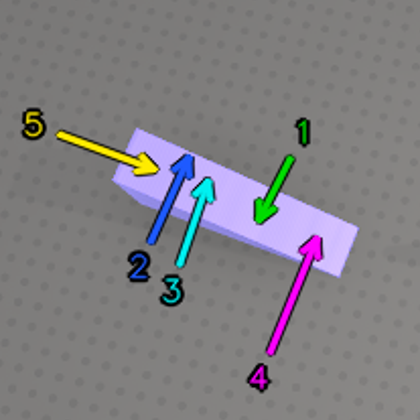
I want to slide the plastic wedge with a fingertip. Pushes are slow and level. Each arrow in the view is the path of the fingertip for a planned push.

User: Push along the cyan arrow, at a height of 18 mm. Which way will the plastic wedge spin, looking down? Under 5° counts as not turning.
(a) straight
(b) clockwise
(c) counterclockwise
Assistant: b
